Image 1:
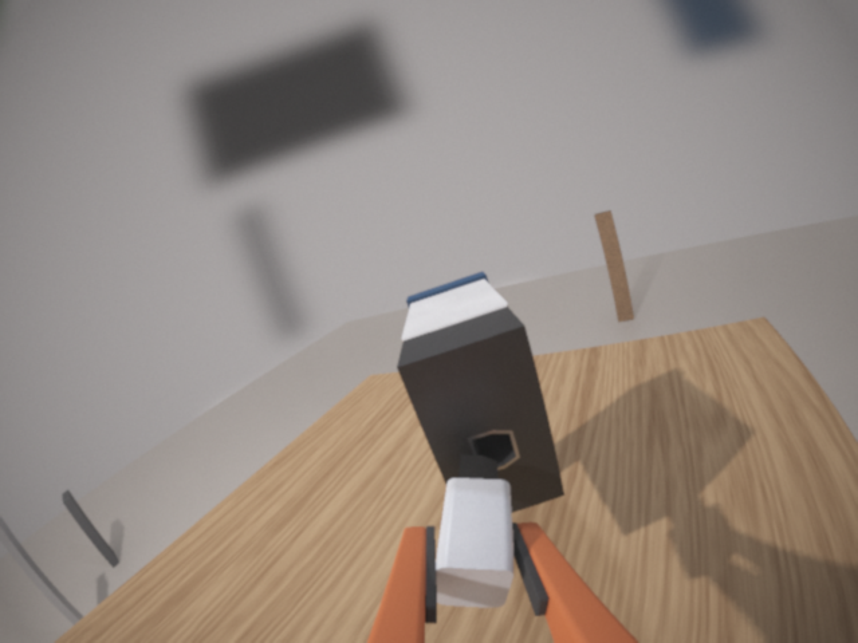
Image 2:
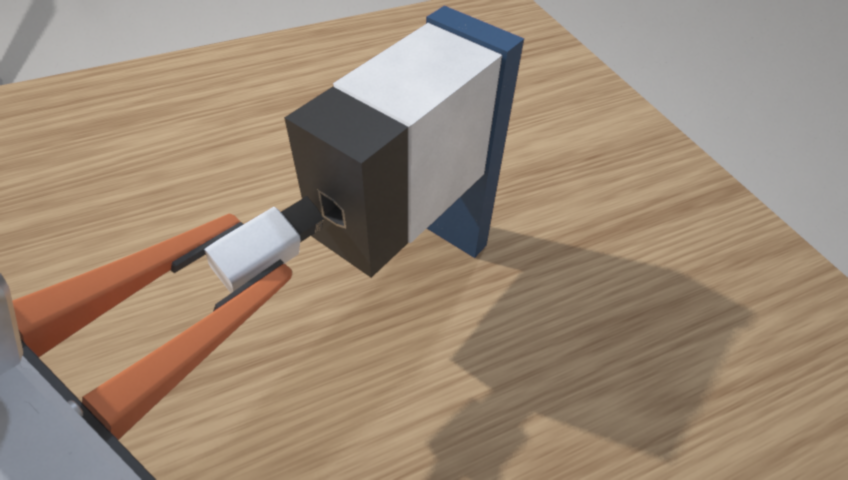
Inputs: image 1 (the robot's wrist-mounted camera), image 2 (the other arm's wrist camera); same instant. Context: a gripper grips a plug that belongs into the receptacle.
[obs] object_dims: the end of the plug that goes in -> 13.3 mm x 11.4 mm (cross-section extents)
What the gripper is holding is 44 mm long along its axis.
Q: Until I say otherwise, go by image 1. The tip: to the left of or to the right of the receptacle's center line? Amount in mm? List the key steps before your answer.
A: Tip at x=478, y=471, receptacle at x=495, y=451
Gap along the axis ≈ 3.6 mm
Pushed straight in, it lands at x=476, y=464
Its miss has a component of 21.0 px to the left
Scale that way ≈ 3.13 px/mm
Offset = 21.0 / 3.13 = 6.7 mm
So: left, 6.7 mm

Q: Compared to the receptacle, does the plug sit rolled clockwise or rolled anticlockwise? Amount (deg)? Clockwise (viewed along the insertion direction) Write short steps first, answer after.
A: Across its tip, its midline runs from x=460, y=470 to x=496, y=472
Matched to the receptacle, that would run from x=460, y=474 to x=495, y=467
So it's rolled about 19° clockwise
So: clockwise, 19°

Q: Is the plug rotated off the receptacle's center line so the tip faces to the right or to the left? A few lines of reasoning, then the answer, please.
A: Tip at x=478, y=471
30 mm back along its center line: x=474, y=545
If it were straight, that would be at x=490, y=541
The difference has a component of 15.9 px to the left
At about 4.0 px/mm, that's 15.9 / 4.0 = 4.0 mm
Its rear end leans asin(4.0 / 30) = 8° that way, so its tip points to the right
So: right

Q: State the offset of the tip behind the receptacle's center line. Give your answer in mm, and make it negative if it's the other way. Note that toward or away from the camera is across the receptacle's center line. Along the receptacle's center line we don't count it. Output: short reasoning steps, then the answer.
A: Image 1: tip at x=478, y=471, receptacle at x=495, y=451
Image 2: tip at x=314, y=213, receptacle at x=332, y=211
Let g be the gap along the axis, d the offset away from image 1's camera, and s the offset to the right in image 1
s ≈ -6.7 mm
In image 1 it looks 4.9 mm out along the axis: 0.59 g + 0.81 d + 0.04 s = 4.9
In image 2 it looks 6.1 mm out along the axis: 0.9 g + 0.37 d - 0.22 s = 6.1
Solving: g = 3.6 mm, d = 3.8 mm
So: 3.8
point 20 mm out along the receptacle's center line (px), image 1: x=505, y=491
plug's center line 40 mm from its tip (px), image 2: x=228, y=267
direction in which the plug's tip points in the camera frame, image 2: [0.72, -0.53, 0.44]
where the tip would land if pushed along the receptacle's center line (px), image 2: x=321, y=208

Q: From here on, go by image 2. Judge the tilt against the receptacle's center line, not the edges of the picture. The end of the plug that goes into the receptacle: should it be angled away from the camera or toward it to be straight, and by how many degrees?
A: Away from the camera, 5°

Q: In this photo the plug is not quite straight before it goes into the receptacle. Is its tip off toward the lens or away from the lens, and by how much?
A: Toward the lens, 5°
